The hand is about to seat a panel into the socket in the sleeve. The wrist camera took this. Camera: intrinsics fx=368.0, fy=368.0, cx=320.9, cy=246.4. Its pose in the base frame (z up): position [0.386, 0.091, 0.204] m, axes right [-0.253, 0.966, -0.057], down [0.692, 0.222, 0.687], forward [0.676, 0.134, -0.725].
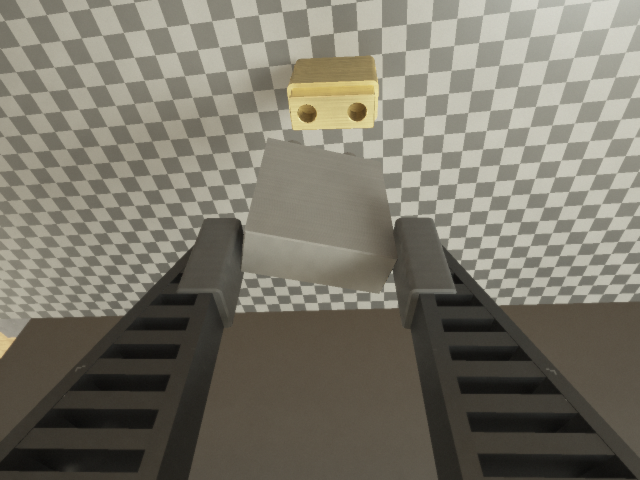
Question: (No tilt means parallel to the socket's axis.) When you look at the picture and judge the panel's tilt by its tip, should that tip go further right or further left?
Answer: The tip should go further right.
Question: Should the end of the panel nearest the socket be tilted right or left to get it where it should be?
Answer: right
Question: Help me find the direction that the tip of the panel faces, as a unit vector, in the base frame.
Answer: [0.01, -0.04, -1.00]
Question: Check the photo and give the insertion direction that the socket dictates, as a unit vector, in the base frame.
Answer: [0.00, 0.00, -1.00]
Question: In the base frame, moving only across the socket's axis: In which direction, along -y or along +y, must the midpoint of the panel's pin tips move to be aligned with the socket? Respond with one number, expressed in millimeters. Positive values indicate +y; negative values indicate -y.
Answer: 1.9
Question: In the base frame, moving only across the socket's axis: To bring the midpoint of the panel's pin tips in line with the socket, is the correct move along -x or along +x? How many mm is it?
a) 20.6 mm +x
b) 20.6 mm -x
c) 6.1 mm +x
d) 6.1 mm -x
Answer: d
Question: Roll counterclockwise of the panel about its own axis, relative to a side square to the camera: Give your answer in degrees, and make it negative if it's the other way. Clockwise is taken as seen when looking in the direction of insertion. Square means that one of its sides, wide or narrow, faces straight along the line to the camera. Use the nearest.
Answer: -11
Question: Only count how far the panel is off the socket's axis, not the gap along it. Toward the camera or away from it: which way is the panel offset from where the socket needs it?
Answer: Away
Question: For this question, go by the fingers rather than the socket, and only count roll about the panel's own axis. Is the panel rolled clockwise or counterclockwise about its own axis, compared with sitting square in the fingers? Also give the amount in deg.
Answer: 14 deg clockwise
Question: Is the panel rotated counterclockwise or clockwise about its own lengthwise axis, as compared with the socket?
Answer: clockwise
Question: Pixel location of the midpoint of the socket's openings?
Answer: [332, 113]
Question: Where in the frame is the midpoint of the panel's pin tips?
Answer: [320, 154]
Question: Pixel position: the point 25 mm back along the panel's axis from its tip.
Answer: [319, 191]
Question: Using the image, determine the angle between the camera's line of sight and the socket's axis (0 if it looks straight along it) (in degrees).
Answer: 24
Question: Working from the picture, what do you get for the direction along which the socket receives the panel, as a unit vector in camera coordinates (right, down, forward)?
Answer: [0.06, -0.69, 0.72]
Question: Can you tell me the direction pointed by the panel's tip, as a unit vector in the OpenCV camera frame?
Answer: [0.01, -0.69, 0.72]
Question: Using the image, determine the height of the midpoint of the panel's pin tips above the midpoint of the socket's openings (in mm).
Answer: 26.5
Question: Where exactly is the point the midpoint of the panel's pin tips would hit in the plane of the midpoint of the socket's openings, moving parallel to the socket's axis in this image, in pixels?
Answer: [324, 124]
